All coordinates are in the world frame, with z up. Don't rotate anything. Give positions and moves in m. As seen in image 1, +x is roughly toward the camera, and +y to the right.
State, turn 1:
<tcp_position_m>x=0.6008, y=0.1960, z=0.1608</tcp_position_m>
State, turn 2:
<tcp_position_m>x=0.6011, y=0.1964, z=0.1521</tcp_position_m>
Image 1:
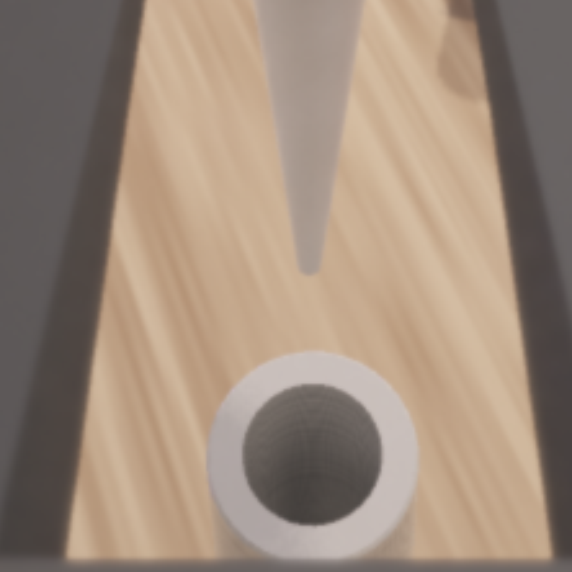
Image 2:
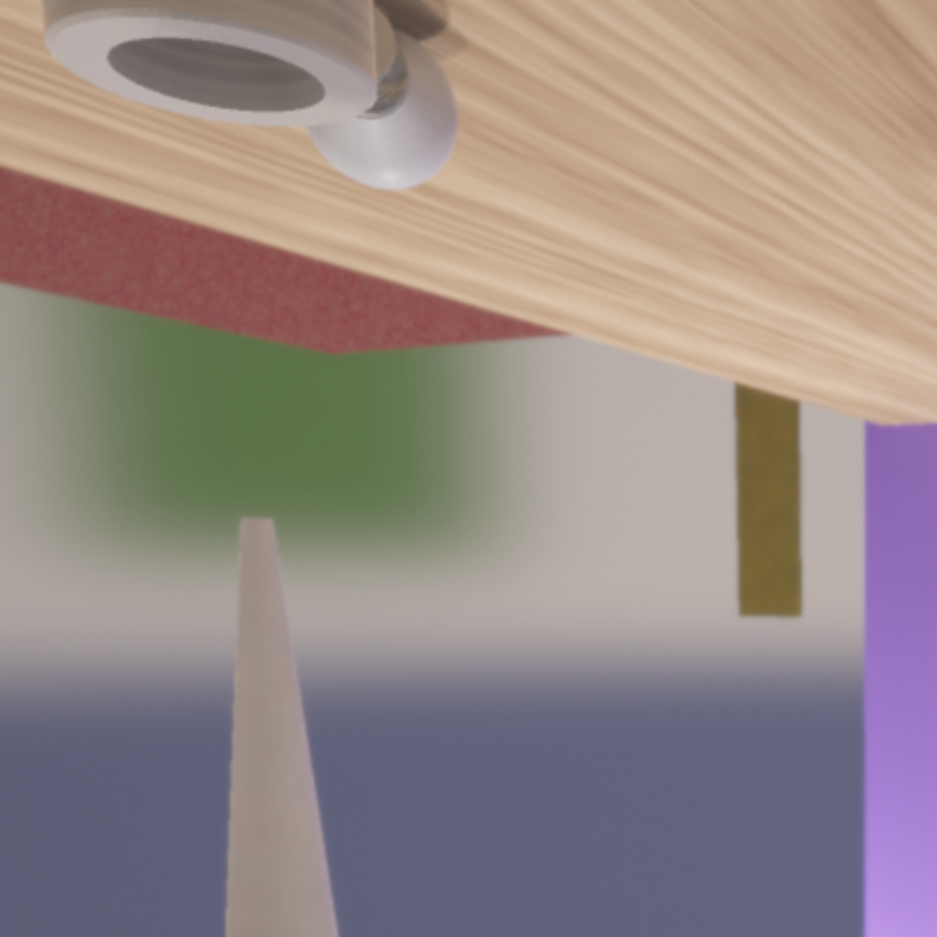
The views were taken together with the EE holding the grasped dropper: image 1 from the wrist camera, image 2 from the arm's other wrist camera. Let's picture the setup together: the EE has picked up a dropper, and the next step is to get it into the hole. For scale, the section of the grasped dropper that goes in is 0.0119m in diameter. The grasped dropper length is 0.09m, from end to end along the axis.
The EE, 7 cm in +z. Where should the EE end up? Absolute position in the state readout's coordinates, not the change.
x=0.6011, y=0.1964, z=0.2221
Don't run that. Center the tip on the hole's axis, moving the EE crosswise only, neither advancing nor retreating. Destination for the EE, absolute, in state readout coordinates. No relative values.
x=0.6019, y=0.1963, z=0.1521
